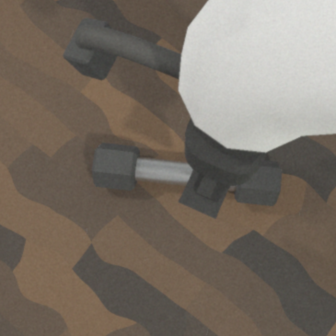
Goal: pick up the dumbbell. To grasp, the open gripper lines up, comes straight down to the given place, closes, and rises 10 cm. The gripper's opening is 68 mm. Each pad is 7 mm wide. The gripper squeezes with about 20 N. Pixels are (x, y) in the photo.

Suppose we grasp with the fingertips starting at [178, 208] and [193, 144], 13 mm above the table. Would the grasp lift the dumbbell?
Yes.
